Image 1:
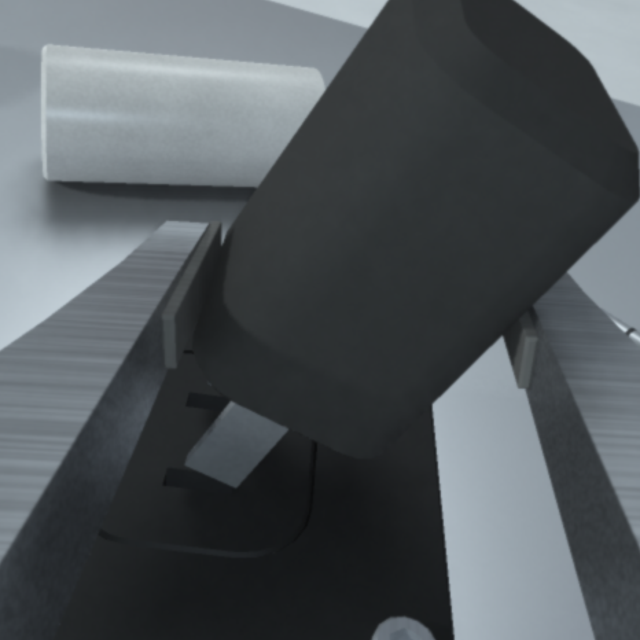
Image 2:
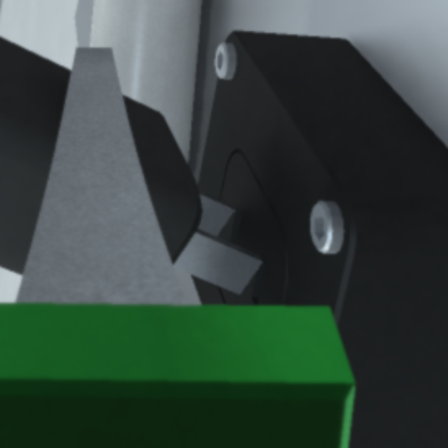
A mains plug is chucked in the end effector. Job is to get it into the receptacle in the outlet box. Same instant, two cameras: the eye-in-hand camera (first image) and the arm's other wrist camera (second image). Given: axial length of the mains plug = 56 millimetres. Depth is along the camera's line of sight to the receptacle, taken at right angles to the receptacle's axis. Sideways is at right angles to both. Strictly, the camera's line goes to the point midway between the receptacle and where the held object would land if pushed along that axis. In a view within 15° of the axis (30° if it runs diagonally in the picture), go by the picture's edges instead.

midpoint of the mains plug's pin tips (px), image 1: [220, 430]
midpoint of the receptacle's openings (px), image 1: [209, 439]
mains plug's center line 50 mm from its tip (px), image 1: [494, 99]
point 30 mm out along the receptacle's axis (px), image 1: [235, 217]
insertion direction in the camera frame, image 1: [-0.20, 0.84, 0.51]
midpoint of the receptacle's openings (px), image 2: [246, 255]
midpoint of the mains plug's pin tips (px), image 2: [237, 248]
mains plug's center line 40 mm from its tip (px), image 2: [17, 153]
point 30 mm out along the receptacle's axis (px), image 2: [57, 249]
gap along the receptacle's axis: 0.0016 m
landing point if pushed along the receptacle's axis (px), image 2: [247, 248]
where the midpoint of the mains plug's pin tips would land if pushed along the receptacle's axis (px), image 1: [219, 440]
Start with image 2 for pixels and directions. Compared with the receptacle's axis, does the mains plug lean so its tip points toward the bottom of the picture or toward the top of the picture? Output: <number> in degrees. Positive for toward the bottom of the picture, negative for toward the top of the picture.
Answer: 17.0
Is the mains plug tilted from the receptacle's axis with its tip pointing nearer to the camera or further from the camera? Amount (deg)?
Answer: further, 16.9 degrees
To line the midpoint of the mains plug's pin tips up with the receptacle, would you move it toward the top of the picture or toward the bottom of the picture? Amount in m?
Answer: down, 0.0010 m
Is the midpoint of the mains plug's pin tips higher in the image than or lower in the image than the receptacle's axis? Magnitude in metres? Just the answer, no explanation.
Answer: higher, 0.0010 m
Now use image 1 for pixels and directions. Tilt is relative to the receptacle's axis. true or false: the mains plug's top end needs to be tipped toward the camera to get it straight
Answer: false
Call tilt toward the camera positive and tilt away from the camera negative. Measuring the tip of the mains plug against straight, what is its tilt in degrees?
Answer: -5.5°
